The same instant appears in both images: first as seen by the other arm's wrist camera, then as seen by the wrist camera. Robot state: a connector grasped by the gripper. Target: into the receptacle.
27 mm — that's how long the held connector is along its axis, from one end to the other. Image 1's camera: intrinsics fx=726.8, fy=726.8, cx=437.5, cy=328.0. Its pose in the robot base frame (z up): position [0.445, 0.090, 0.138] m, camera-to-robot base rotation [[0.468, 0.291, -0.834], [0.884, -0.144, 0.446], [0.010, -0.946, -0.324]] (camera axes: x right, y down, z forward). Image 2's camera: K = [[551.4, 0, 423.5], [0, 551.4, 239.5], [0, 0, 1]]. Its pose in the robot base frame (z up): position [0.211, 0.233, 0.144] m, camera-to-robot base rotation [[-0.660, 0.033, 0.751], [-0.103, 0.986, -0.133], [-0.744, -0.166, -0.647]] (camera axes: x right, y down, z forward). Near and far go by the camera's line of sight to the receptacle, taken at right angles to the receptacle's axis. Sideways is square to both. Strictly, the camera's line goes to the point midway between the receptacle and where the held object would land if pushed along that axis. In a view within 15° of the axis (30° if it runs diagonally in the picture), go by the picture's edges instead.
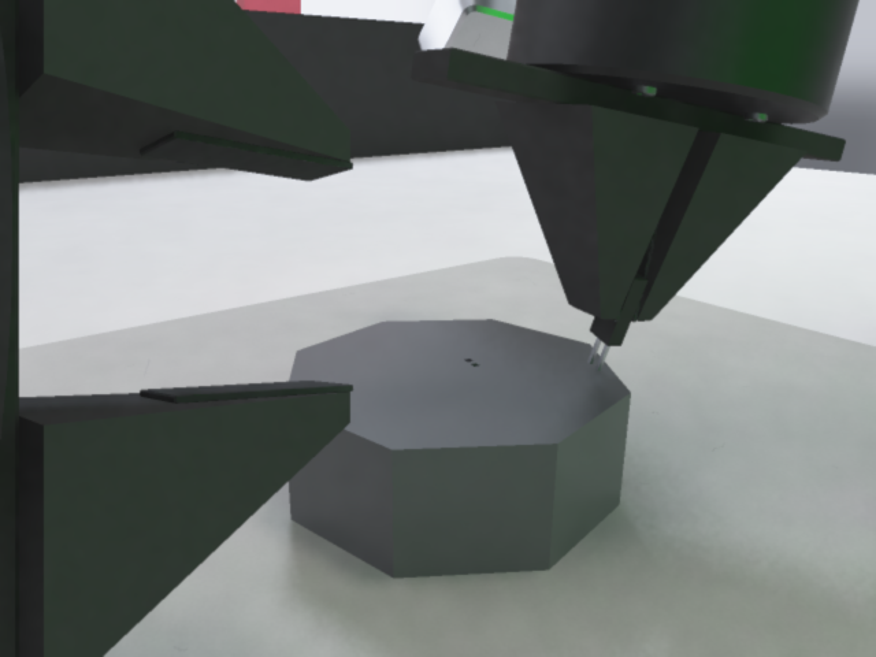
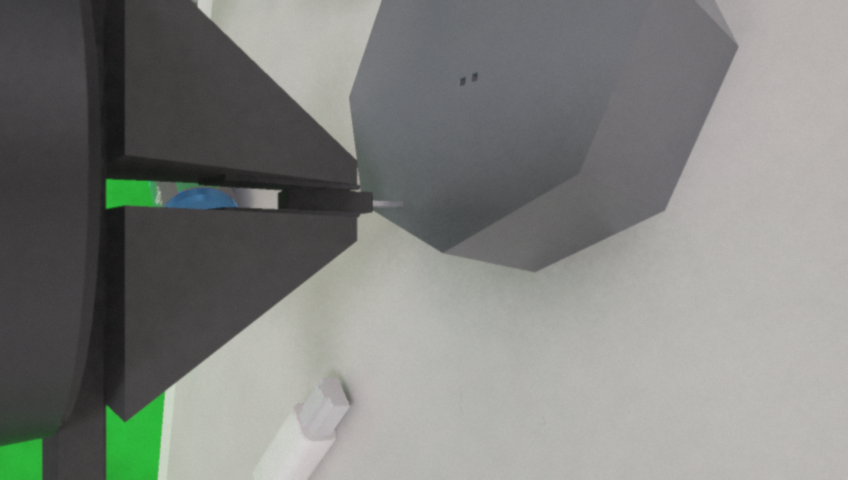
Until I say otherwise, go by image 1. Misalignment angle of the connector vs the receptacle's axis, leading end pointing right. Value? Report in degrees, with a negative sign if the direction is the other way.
-15

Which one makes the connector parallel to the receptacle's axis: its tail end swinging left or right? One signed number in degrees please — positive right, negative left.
-15

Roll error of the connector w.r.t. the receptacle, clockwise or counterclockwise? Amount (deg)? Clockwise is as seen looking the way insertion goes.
Clockwise, 2 degrees

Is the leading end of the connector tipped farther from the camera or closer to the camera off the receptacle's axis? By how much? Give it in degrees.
Farther, 4 degrees
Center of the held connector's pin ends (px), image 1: (593, 366)
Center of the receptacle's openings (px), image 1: (472, 362)
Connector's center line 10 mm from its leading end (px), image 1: (607, 332)
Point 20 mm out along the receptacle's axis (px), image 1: (474, 289)
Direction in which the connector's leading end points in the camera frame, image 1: [-0.25, 0.87, 0.42]
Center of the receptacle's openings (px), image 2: (467, 79)
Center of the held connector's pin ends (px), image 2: (398, 204)
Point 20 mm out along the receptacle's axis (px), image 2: (394, 42)
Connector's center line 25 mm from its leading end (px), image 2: (291, 201)
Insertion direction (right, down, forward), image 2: [0.74, 0.17, 0.65]
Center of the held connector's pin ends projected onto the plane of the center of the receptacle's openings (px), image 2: (401, 205)
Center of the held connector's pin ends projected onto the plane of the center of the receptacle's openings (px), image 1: (593, 369)

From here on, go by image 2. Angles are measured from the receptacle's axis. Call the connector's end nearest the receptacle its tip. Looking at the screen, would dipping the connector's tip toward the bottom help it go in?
Yes

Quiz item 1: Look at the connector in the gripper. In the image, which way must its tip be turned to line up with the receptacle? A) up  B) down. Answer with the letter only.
B
